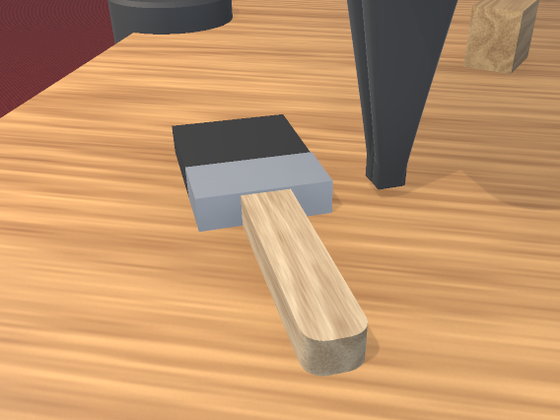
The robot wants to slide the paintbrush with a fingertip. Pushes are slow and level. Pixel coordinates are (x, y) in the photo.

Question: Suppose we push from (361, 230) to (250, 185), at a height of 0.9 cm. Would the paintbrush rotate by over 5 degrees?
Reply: No.

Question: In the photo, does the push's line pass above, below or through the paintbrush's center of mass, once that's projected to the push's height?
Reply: Through it

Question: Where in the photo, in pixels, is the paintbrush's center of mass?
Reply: (261, 195)

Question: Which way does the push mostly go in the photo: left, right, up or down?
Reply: left
